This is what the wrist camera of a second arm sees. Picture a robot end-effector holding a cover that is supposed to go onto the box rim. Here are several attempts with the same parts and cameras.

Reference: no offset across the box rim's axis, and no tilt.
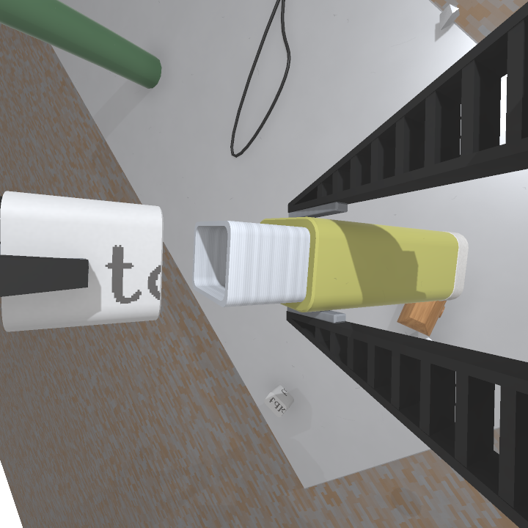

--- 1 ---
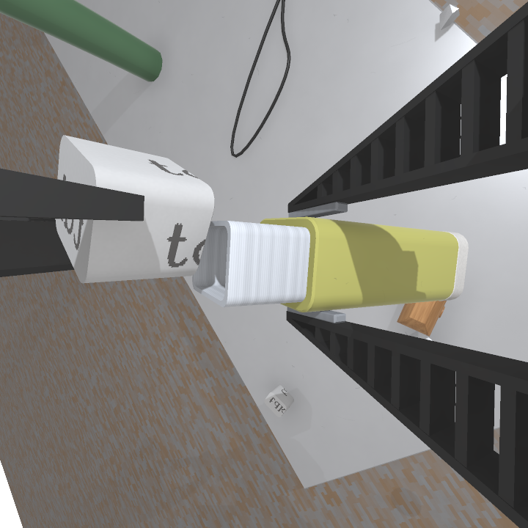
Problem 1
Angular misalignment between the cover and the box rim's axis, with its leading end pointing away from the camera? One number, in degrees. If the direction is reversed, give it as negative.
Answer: +14.4
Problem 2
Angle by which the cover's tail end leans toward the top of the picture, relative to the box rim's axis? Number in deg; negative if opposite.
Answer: -1.1
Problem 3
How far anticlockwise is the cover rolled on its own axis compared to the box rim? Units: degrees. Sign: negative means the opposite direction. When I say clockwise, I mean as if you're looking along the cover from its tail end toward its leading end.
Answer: -23.4

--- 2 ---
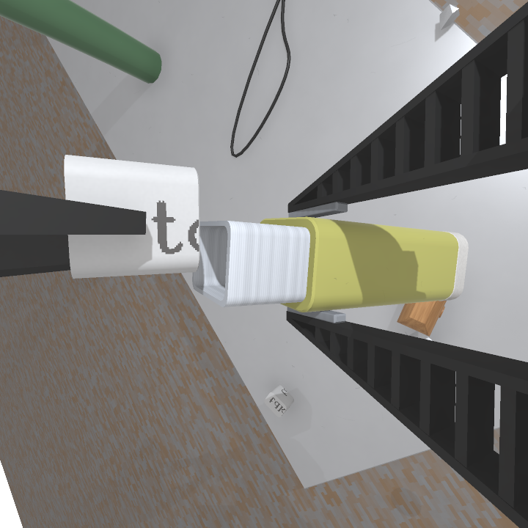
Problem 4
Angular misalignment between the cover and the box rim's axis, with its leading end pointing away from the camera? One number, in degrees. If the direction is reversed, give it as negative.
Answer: -3.1
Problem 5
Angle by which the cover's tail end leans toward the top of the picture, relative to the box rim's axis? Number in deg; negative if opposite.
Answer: -3.1
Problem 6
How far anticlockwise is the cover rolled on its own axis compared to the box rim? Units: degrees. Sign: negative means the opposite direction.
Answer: 0.0

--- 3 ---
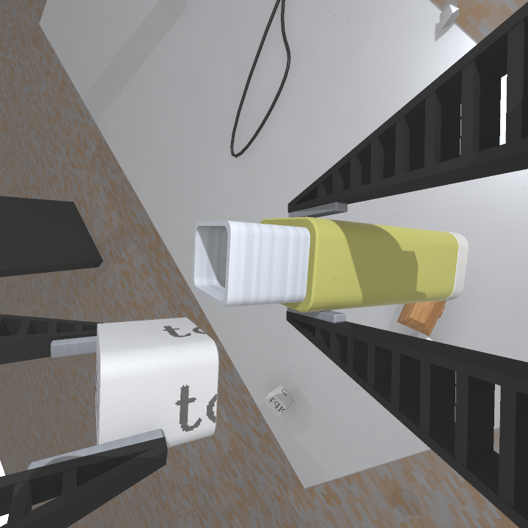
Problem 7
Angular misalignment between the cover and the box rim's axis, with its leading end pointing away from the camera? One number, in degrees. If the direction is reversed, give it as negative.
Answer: +0.5
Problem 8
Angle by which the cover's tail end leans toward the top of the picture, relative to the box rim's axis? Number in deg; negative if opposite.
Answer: +0.4
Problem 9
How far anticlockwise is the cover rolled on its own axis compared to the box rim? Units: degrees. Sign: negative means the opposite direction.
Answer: +1.5

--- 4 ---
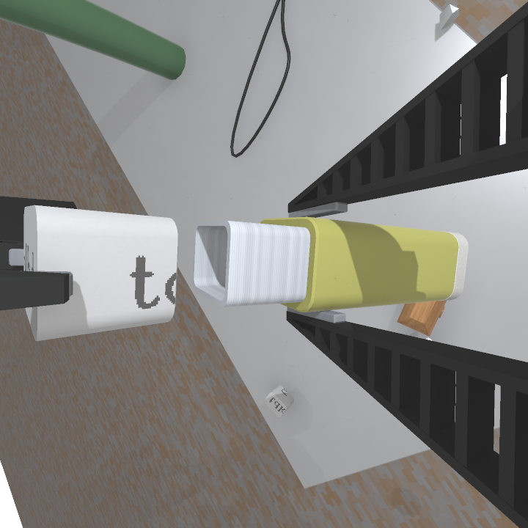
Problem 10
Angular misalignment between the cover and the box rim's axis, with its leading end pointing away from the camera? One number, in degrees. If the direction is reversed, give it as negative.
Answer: +11.8
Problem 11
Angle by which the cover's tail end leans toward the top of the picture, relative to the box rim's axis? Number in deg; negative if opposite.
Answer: -1.1
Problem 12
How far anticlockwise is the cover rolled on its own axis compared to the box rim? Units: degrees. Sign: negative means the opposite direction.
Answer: -1.1

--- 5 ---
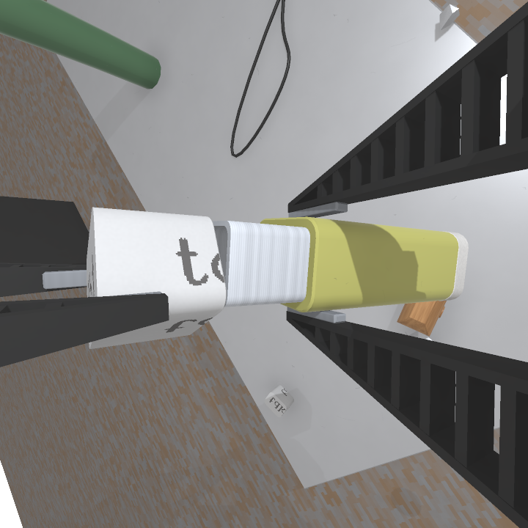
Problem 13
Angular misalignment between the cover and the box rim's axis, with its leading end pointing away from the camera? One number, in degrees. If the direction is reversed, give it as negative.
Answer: +3.3
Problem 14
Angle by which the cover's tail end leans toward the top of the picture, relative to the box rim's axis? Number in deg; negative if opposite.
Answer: -1.1
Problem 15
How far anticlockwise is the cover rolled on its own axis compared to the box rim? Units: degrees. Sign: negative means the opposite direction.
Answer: +30.4

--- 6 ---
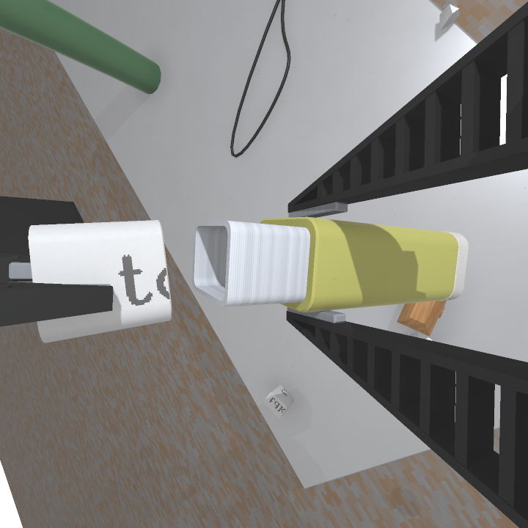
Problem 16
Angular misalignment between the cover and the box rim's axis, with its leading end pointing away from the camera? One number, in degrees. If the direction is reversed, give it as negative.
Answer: -4.3
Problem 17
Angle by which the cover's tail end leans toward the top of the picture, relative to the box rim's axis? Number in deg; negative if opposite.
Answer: -6.6
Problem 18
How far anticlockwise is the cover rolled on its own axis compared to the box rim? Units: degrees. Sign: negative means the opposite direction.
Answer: +11.2
